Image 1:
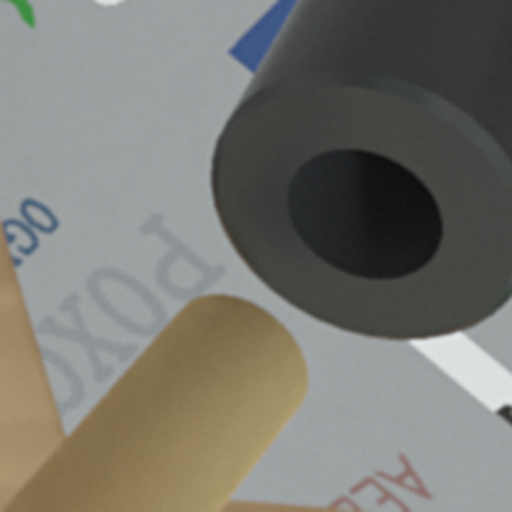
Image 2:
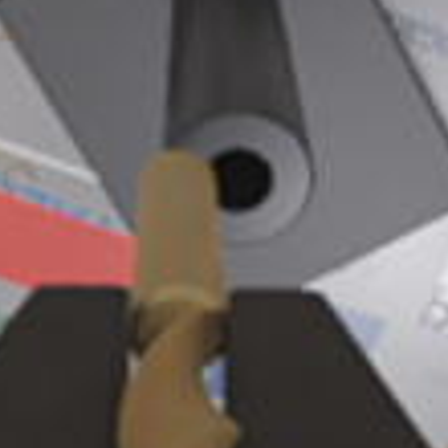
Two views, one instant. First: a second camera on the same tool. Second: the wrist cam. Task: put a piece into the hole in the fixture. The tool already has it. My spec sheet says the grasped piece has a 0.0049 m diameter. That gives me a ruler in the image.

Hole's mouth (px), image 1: (363, 215)
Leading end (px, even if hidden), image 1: (244, 351)
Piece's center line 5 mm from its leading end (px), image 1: (177, 432)
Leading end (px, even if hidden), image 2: (177, 183)
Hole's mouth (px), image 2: (238, 181)
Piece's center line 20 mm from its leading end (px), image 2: (178, 295)
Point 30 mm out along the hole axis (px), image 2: (254, 436)
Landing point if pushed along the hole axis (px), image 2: (178, 158)
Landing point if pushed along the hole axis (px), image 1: (279, 282)

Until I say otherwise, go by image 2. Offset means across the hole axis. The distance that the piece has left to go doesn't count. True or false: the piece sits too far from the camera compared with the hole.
False

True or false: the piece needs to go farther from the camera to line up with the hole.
True

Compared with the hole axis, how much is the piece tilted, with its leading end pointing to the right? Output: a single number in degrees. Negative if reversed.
-1

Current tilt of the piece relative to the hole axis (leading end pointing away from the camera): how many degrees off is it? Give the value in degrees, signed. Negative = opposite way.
8

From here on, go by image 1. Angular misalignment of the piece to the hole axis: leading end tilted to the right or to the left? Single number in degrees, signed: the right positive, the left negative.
8

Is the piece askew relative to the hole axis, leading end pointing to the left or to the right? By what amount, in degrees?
8 degrees right
